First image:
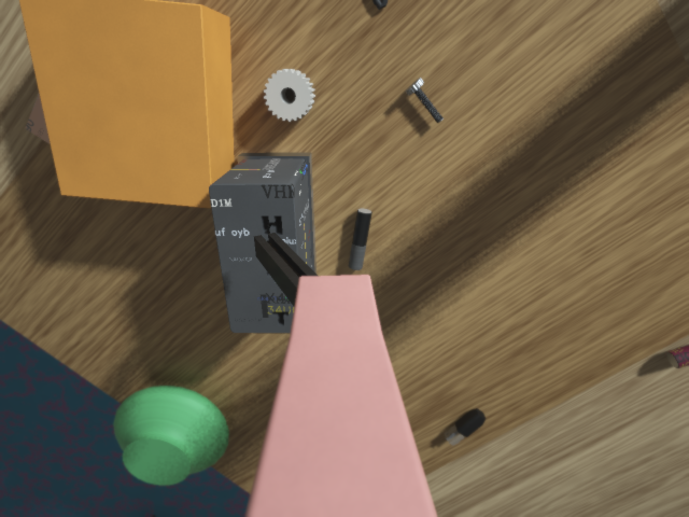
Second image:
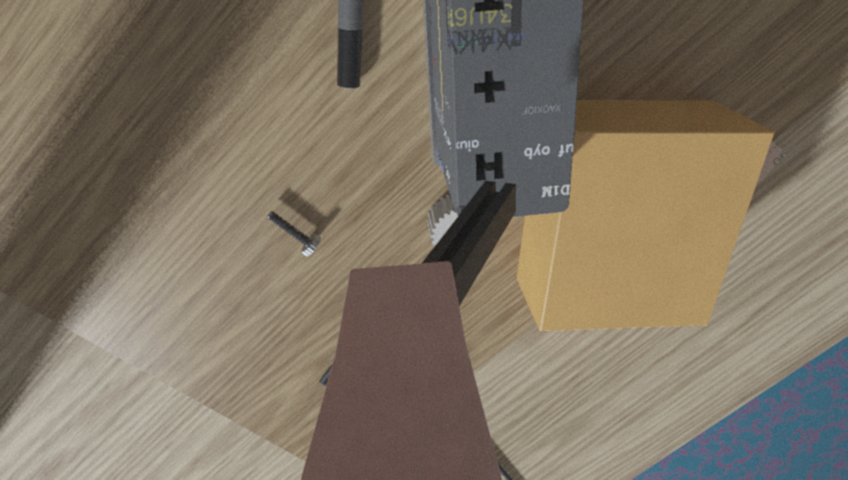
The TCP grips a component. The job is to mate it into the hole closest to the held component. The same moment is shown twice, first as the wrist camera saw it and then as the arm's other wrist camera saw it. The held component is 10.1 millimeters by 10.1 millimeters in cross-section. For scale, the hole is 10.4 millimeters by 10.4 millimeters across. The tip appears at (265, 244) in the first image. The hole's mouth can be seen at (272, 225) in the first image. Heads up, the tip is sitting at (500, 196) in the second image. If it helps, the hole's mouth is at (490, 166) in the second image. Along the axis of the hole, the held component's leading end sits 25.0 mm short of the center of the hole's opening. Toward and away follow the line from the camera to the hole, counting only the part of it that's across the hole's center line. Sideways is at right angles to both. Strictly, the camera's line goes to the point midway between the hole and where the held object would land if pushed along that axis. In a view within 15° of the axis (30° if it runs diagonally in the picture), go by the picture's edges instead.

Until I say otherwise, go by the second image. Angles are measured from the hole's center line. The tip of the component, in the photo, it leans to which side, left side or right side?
right
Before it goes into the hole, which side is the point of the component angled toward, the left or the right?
It's angled toward the right.
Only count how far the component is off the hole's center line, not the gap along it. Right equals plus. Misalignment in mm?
-2 mm
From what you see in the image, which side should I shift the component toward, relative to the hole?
The right
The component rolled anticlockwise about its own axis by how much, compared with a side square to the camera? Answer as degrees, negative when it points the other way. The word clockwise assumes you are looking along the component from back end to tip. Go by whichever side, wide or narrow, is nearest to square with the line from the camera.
30
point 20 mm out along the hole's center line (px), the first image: (264, 240)
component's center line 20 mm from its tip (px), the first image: (280, 261)
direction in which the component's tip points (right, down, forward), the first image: [-0.47, -0.37, 0.81]
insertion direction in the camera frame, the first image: [0.02, -0.41, 0.91]
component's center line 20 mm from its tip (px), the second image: (481, 224)
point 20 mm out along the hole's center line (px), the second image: (502, 189)
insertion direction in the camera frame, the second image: [-0.09, -0.48, 0.87]
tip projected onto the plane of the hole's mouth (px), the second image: (485, 166)
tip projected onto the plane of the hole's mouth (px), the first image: (275, 225)
